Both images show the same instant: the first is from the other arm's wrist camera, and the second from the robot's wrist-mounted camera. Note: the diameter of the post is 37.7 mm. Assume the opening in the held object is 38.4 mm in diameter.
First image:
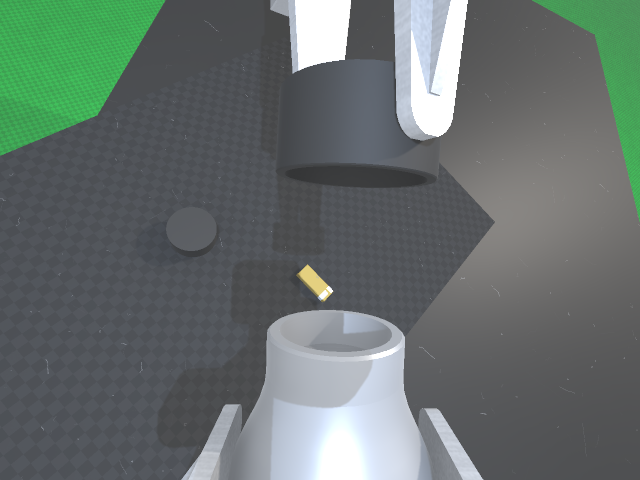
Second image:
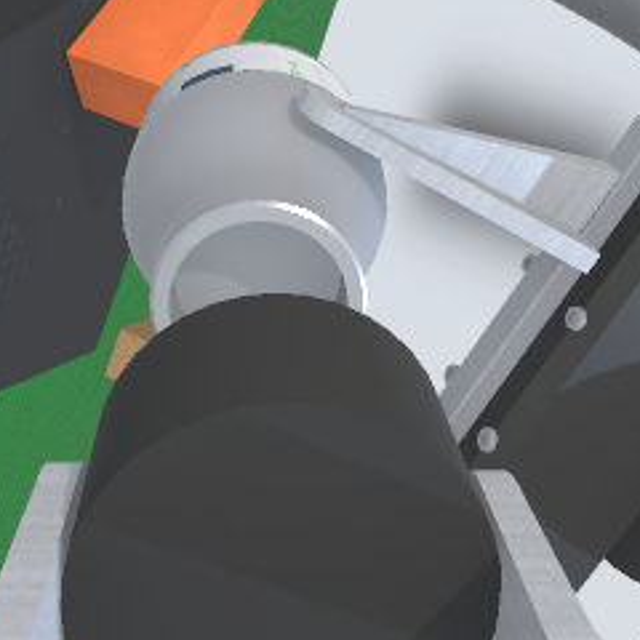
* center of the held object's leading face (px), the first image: [354, 178]
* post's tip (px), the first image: [335, 328]
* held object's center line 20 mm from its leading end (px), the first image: [359, 104]
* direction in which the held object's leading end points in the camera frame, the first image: [-0.06, 1.00, 0.06]
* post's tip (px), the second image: [258, 304]
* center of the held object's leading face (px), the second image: [272, 455]
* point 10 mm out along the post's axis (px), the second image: [259, 337]
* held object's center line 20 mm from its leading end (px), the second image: [282, 593]
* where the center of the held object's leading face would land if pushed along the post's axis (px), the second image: [264, 283]
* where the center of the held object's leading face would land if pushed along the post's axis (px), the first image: [348, 327]
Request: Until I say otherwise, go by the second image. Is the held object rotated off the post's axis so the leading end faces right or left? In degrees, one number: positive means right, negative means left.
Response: -1
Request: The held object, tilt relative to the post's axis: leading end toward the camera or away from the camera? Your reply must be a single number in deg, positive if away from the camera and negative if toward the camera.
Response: 1
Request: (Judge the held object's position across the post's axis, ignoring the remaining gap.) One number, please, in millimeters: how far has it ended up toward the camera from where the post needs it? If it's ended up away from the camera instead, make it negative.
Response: +4.0 mm
